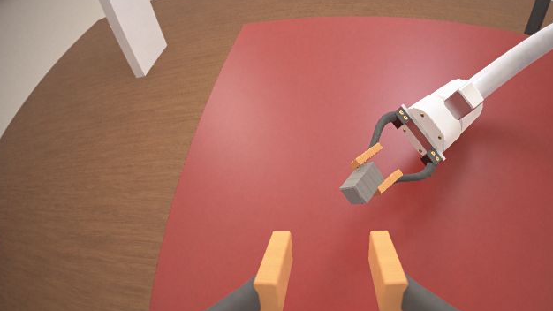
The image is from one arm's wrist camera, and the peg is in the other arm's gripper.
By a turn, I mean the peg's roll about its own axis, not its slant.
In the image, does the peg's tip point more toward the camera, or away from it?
toward

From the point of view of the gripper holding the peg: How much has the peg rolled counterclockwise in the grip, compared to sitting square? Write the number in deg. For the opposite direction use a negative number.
19
